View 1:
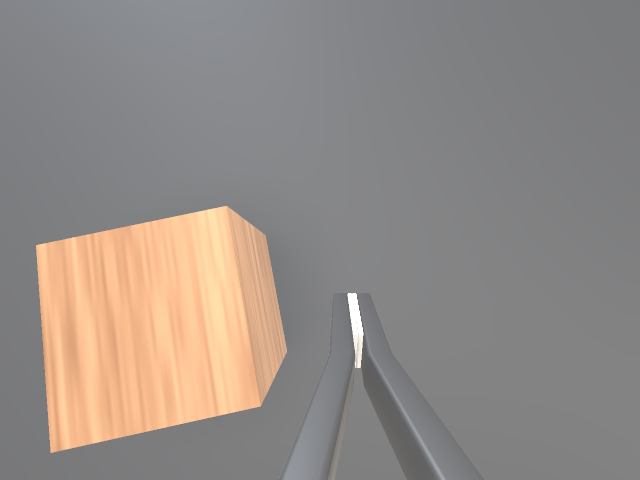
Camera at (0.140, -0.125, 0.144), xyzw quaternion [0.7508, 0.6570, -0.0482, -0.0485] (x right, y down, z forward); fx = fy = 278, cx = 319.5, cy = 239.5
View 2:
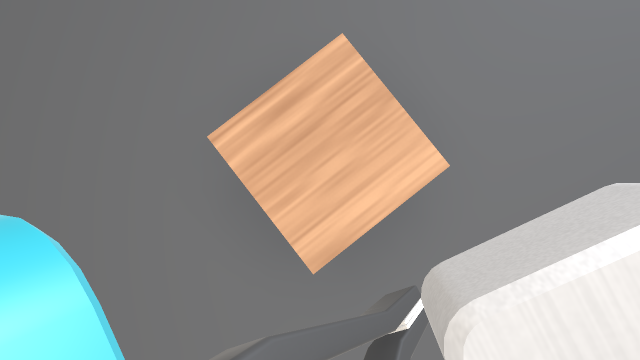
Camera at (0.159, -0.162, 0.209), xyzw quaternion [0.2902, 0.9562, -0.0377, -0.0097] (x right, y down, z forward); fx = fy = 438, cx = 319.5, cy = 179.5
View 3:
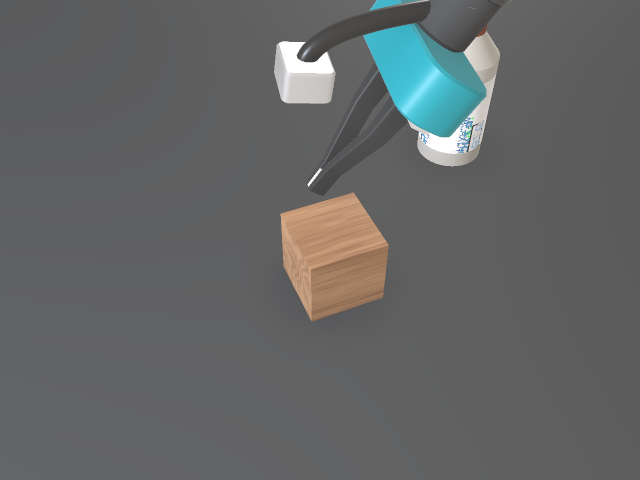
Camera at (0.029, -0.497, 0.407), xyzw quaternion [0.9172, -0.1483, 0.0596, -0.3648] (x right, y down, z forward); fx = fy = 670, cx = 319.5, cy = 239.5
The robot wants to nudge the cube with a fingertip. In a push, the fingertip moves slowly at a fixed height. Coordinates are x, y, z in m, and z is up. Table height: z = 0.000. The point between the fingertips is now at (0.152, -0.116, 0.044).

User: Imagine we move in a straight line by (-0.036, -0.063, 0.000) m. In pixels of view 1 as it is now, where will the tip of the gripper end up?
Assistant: (165, 231)

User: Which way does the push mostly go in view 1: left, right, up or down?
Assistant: left

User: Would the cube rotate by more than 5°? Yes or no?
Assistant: Yes
